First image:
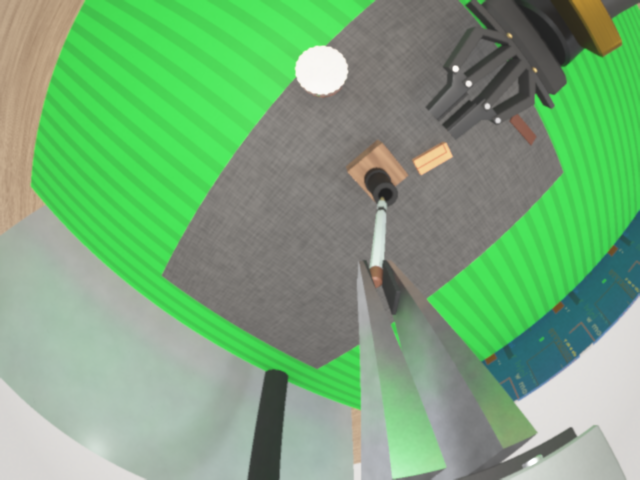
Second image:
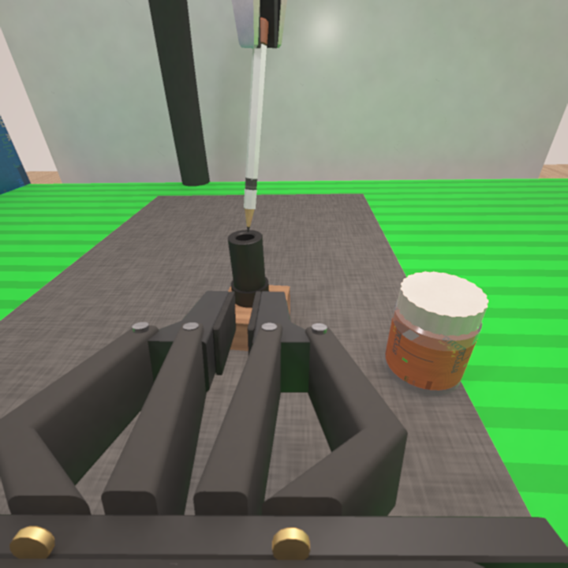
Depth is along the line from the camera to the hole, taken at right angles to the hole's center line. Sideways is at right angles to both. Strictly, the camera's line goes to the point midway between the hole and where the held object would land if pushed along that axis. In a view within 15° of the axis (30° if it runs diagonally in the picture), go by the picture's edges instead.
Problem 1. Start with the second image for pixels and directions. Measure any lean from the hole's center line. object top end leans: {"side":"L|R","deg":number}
{"side":"R","deg":9}

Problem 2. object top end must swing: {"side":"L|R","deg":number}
{"side":"L","deg":9}

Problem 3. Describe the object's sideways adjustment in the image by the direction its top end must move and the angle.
Left, 9°

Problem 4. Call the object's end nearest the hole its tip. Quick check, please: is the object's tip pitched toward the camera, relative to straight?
Yes

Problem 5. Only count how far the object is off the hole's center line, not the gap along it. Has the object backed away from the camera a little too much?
Yes

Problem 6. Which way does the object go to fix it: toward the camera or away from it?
Toward the camera, 2.7 mm.

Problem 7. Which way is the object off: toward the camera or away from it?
Away from the camera, 2.7 mm.

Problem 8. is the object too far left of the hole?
no

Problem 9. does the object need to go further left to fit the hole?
yes

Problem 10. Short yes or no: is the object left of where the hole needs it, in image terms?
No
